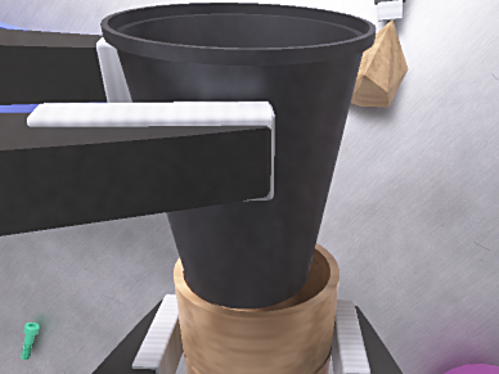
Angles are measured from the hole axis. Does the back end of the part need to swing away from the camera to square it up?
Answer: Yes
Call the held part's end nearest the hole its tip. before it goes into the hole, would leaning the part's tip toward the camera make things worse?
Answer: no
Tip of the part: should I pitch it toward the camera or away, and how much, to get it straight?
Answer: Toward, 4.3°
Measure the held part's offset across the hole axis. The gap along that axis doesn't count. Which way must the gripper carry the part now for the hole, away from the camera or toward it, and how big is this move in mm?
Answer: Away from the camera, 5.7 mm.
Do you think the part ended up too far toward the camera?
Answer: Yes
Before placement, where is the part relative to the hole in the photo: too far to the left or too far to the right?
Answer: It's too far to the left.
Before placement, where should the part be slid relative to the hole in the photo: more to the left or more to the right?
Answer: It should be slid more to the right.
